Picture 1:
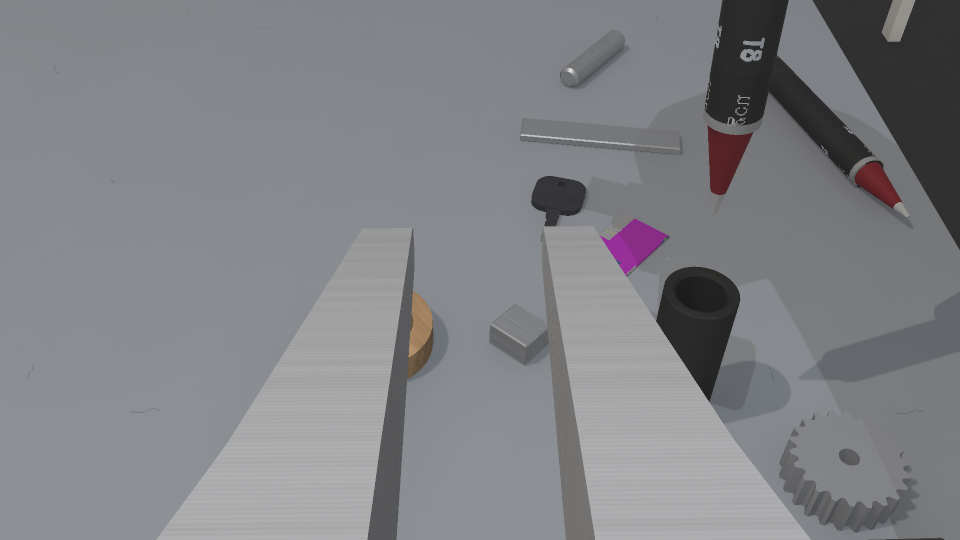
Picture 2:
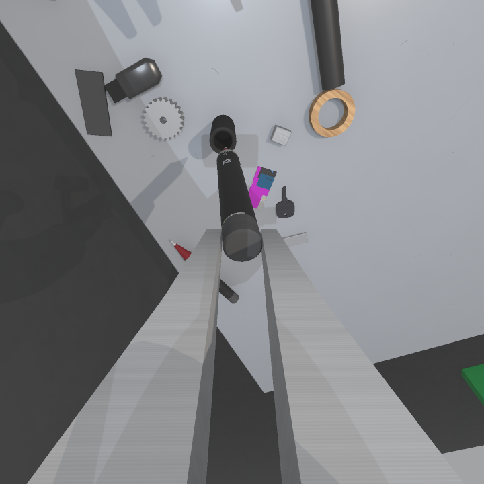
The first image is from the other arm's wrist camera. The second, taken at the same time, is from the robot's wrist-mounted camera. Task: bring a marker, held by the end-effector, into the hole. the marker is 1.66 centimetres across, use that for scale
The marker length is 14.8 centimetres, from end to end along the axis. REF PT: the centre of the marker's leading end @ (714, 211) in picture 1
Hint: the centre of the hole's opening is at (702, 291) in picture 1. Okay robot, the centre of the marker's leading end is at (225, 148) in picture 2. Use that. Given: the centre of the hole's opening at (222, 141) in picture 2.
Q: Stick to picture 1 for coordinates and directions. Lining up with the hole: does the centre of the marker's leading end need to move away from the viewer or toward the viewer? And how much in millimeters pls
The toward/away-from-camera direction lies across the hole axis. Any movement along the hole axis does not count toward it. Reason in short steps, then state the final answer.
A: Picture 1: leading end at (714, 211), hole at (702, 291)
Picture 2: leading end at (225, 148), hole at (222, 141)
Let g be the gap along the axis, d the offset away from picture 1's camera, and s the offset to the right in picture 1
s ≈ -2.6 mm
In picture 1 it looks 25.0 mm out along the axis: 0.74 g + 0.67 d = 25.0
In picture 2 it looks 5.3 mm out along the axis: 0.25 g + 0.97 d + 0.09 s = 5.3
Solving: g = 37.3 mm, d = -3.9 mm
So: 3.9 mm away
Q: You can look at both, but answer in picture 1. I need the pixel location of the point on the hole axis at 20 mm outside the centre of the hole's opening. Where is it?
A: (713, 247)
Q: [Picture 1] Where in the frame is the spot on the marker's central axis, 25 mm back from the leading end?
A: (727, 145)
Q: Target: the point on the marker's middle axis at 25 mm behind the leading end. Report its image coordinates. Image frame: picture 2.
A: (227, 156)
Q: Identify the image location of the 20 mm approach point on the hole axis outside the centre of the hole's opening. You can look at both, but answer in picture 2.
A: (222, 147)
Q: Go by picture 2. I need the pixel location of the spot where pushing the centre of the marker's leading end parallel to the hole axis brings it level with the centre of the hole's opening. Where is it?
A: (225, 137)
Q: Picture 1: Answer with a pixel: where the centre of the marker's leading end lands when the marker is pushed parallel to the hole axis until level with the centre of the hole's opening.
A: (692, 297)
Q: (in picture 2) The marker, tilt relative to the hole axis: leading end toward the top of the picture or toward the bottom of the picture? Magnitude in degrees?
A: 0°
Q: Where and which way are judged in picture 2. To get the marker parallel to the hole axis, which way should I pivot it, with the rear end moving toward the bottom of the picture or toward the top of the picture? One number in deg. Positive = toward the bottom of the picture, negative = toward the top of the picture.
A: 0
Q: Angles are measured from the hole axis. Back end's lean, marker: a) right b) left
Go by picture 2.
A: a
